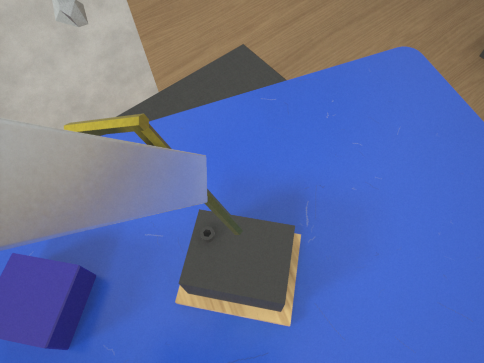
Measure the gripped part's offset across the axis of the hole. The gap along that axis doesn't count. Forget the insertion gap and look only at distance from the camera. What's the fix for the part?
Move it away from the camera.
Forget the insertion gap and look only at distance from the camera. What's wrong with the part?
Too close to the camera.
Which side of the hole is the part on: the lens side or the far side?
the lens side
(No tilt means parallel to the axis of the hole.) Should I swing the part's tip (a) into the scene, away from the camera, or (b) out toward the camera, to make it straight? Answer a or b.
a
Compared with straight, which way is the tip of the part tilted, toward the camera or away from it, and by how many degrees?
Toward the camera, 9.7°
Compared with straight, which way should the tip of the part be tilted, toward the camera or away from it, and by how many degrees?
Away from the camera, 9.7°
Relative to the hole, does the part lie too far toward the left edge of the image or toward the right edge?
It lies too far toward the right edge.
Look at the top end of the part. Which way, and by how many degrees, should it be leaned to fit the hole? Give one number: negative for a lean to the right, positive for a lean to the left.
-17.6°
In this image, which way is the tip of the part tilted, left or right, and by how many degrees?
Right, 17.6 degrees
